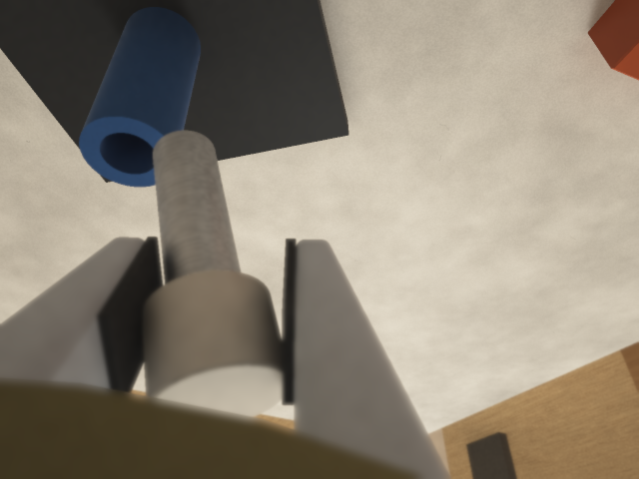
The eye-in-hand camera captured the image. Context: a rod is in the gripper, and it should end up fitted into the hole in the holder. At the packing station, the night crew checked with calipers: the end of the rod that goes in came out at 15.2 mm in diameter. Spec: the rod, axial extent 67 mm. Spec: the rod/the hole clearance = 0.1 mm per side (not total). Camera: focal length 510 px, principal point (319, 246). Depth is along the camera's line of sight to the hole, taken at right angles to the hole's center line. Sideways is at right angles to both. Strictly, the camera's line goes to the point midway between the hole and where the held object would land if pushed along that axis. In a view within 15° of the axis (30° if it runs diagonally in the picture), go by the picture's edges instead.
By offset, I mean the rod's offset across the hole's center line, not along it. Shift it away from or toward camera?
Away
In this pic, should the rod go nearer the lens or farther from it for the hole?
Farther
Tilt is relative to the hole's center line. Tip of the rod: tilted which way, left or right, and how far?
12° to the left
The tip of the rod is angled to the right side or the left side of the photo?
It is angled to the left side.
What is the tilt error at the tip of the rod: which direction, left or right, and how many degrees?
Left, 12°
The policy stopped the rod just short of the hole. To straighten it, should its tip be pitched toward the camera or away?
Its tip should be pitched toward the camera.
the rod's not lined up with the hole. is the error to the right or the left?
to the right
